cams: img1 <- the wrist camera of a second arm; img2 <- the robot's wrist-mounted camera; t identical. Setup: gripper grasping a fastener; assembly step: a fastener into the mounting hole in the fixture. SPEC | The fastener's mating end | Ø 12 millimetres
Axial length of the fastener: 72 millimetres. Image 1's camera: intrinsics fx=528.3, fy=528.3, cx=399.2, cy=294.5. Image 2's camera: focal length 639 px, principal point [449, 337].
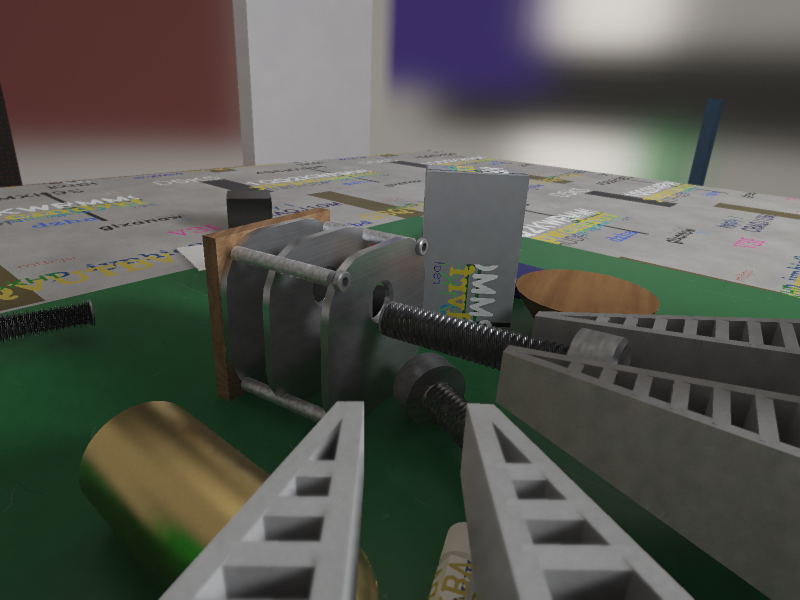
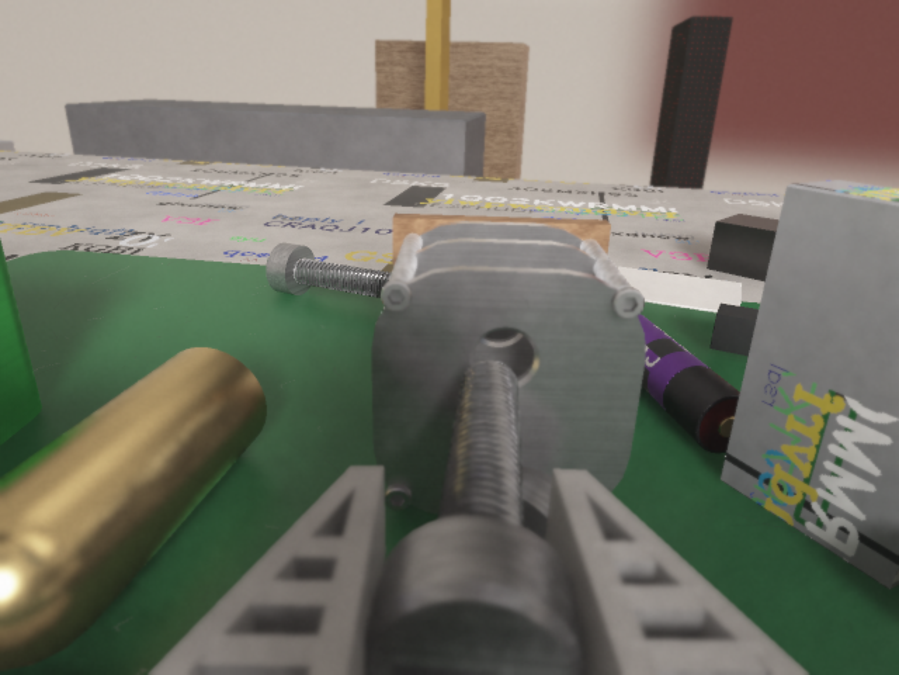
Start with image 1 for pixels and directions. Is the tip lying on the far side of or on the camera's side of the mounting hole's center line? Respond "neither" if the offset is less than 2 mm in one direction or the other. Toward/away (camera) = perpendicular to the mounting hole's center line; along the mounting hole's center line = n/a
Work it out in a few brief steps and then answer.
Image 1: tip at [388, 318], mounting hole at [381, 301]
Image 2: tip at [489, 385], mounting hole at [504, 359]
Let g be the gap along the axis, d the offset away from image 1's camera, and s the offset downward in image 1
s ≈ 4.7 mm
In image 1 it looks 3.7 mm out along the axis: 0.86 g + 0.5 d - 0.01 s = 3.7
In image 2 it looks -3.8 mm across the axis (right is positive): 0.8 d - 0.6 s = -3.8
Solving: g = 5.1 mm, d = -1.2 mm
Answer: neither

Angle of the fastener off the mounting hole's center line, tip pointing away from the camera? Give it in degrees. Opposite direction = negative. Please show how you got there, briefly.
Tip at [388, 318]
30 mm back along its center line: [470, 341]
If it were straight, that would be at [472, 343]
The difference has a component of 2.7 px towards the camera
At about 1.15 px/mm, that's 2.7 / 1.15 = 2.3 mm
Its tail end leans asin(2.3 / 30) = 4° that way, so its tip points away from the camera
Answer: 4

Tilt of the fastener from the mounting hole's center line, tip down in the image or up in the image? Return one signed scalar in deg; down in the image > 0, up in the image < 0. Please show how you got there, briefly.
Tip at [388, 318]
30 mm back along its center line: [470, 341]
If it were straight, that would be at [472, 343]
The difference has a component of 1.3 px up in the image
At about 3.37 px/mm, that's 1.3 / 3.37 = 0.4 mm
Its tail end leans asin(0.4 / 30) = 1° that way, so its tip points down in the image
Answer: 1
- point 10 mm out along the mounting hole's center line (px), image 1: [407, 308]
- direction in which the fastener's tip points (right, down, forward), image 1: [-0.81, -0.20, 0.54]
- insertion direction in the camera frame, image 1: [-0.85, -0.23, 0.48]
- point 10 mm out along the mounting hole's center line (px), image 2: [507, 380]
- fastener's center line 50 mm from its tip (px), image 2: [479, 539]
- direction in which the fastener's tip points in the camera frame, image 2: [0.09, -0.34, 0.94]
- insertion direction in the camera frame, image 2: [0.02, -0.38, 0.92]
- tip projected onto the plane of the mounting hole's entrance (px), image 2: [488, 374]
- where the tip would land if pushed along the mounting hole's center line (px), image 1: [375, 314]
